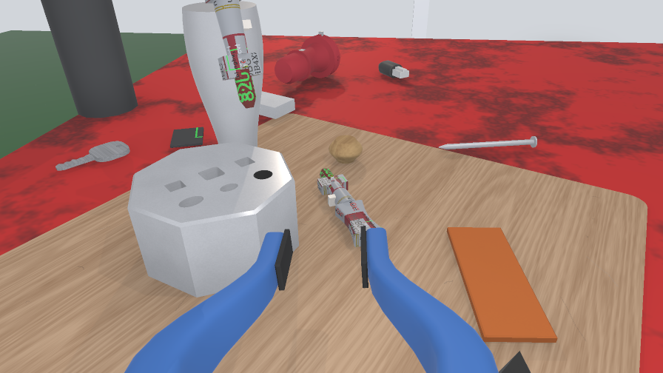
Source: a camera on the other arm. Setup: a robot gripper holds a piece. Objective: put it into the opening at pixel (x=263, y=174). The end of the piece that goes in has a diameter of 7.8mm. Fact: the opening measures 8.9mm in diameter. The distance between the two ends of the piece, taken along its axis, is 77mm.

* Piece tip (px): (249, 107)
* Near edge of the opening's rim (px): (263, 179)
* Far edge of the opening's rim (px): (262, 170)
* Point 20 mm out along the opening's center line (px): (259, 137)
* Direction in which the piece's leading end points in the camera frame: [0.19, 0.96, 0.21]
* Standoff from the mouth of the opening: 32.5 mm
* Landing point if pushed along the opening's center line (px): (257, 169)
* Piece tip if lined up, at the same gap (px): (256, 111)
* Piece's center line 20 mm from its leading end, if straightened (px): (244, 64)
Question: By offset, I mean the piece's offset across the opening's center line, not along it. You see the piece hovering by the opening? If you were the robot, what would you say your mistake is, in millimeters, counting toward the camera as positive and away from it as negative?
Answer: -5.8 mm
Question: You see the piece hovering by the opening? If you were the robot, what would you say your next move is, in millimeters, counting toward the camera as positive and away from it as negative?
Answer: +5.8 mm
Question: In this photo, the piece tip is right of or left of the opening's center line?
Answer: Left
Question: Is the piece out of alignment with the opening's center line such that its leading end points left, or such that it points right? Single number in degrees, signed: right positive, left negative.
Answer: 6
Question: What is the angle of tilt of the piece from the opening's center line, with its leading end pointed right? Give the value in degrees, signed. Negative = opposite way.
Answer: 6
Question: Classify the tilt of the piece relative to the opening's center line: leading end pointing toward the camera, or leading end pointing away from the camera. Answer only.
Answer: Toward
